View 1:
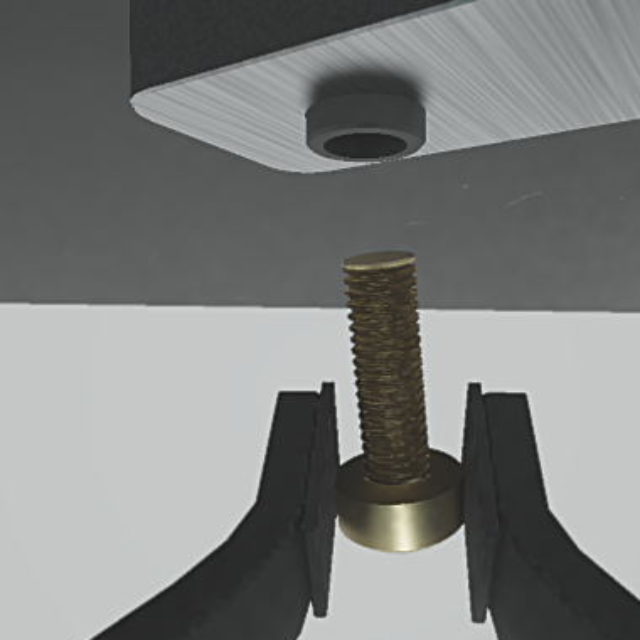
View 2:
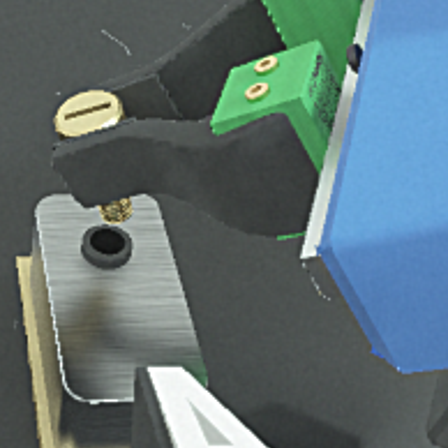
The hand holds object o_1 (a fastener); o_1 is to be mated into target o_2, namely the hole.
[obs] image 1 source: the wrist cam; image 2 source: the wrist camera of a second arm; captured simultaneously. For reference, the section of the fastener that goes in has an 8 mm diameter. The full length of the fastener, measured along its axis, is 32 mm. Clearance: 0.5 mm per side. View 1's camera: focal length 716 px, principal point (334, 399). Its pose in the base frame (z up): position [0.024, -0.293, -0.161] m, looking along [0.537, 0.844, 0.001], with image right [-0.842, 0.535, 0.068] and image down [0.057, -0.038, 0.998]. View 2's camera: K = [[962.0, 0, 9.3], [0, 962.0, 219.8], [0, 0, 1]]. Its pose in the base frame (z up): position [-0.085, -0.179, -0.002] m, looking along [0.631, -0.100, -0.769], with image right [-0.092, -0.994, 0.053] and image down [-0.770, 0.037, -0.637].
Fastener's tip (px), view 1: (378, 257)
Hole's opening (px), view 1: (365, 146)
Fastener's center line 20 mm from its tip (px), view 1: (393, 432)
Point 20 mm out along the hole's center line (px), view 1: (364, 336)
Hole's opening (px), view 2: (107, 241)
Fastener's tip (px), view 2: (117, 213)
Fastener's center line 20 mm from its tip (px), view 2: (98, 150)
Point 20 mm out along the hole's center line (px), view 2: (117, 182)
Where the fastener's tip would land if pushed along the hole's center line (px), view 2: (111, 247)
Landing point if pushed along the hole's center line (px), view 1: (378, 142)
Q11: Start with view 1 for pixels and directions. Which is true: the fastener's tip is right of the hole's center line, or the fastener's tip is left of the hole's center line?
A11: Right
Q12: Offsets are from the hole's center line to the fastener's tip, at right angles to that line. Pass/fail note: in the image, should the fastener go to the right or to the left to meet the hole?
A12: To the left
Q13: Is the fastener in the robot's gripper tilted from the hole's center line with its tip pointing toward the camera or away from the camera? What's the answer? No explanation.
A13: Toward
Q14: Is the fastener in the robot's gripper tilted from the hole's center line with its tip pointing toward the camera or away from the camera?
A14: Toward
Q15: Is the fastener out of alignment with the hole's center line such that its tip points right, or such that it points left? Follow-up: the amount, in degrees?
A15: 6° left
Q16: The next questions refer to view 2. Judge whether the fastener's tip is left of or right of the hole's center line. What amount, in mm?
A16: 1 mm right
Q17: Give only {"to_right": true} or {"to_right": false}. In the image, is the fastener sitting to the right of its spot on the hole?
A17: {"to_right": true}
